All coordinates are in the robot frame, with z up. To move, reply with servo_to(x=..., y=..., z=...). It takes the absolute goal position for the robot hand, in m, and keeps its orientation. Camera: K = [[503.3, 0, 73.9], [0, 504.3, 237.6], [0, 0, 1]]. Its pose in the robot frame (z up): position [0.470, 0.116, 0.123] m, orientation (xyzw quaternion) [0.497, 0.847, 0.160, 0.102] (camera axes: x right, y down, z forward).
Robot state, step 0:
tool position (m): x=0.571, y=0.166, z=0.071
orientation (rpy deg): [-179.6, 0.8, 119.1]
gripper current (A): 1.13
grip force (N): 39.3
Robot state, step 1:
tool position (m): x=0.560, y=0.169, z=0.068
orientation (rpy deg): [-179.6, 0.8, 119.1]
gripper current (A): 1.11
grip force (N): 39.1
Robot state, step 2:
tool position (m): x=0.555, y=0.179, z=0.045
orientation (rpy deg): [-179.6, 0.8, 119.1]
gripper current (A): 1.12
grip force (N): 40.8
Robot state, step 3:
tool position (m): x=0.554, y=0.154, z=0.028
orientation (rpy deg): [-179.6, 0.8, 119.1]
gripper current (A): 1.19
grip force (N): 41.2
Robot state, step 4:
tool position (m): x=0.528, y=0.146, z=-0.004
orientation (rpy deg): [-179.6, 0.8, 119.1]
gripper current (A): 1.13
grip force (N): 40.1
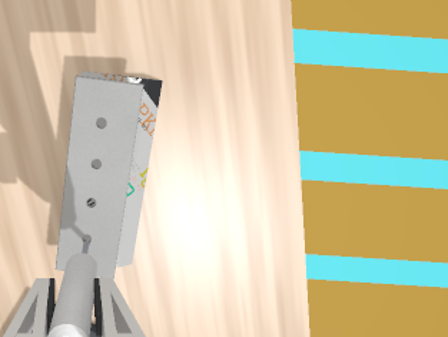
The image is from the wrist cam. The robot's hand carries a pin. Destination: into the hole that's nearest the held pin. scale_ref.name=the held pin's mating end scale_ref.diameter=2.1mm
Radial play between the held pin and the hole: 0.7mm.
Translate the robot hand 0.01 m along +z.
servo_to(x=0.528, y=0.146, z=0.006)

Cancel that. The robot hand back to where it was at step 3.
servo_to(x=0.554, y=0.154, z=0.028)

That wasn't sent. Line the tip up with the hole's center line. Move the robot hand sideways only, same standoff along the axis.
servo_to(x=0.528, y=0.146, z=-0.004)
